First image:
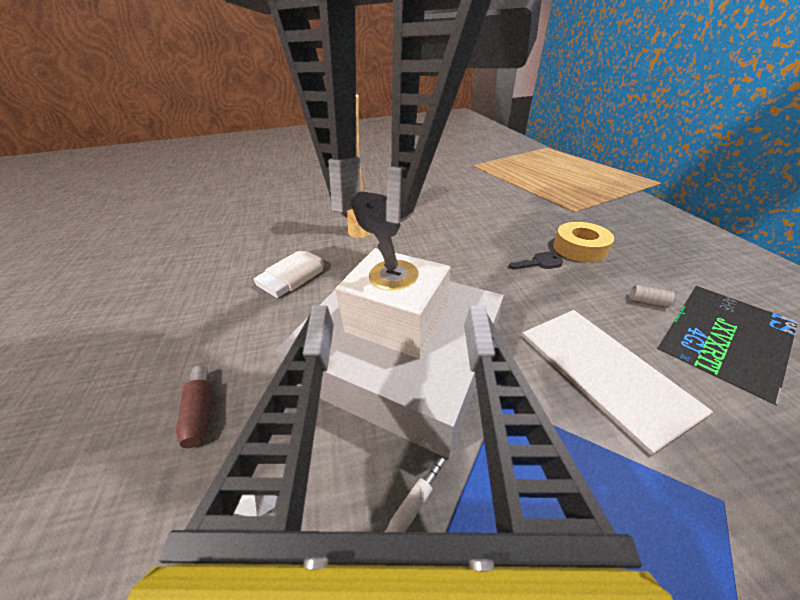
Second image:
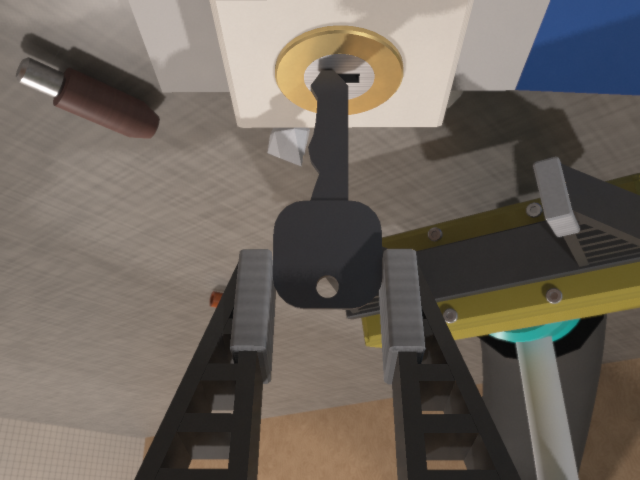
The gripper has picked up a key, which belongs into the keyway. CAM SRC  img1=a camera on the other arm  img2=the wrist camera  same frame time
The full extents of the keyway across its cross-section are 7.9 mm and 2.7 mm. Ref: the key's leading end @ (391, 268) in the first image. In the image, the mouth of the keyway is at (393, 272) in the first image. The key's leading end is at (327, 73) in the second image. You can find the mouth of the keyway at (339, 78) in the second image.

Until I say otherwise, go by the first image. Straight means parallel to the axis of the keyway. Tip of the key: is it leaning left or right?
Right.
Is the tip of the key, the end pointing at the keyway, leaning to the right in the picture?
Yes
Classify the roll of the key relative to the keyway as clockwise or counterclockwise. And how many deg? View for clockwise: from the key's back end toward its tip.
0°
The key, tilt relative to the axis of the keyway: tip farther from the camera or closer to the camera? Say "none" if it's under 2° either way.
farther
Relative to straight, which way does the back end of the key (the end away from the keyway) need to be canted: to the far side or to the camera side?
Far side
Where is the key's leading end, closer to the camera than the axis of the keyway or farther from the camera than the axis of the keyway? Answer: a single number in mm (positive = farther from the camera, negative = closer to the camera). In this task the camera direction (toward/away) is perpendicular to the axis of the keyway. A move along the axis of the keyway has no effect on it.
2.9
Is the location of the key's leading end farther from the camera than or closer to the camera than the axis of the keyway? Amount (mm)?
farther, 2.9 mm
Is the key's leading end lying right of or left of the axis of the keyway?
left
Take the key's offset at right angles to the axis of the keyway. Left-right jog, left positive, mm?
-0.9 mm
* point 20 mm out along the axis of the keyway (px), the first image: (391, 237)
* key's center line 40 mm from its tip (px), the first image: (373, 205)
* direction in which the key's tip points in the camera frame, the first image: [0.18, 0.55, 0.81]
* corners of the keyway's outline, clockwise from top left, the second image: (318, 73), (359, 73), (359, 82), (318, 82)
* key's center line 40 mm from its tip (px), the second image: (327, 282)
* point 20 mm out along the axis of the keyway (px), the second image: (339, 166)
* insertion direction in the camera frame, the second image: [0.01, -0.90, 0.43]
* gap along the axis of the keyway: 0.5 mm
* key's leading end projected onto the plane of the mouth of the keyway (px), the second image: (327, 71)
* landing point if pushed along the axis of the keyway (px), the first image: (391, 269)
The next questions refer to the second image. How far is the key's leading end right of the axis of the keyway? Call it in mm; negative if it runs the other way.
-2.2
